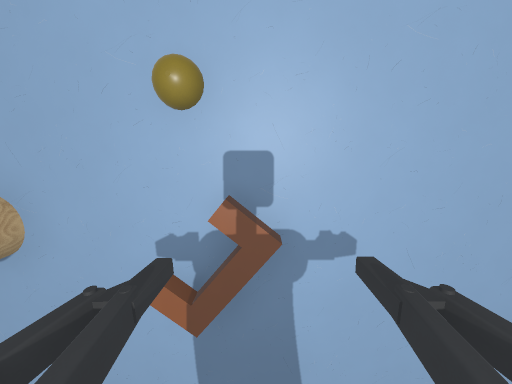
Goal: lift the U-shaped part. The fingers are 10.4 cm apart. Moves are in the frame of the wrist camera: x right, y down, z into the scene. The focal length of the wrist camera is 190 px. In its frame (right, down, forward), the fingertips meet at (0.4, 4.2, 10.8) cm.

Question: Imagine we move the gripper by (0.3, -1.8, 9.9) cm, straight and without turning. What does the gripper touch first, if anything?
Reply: The table
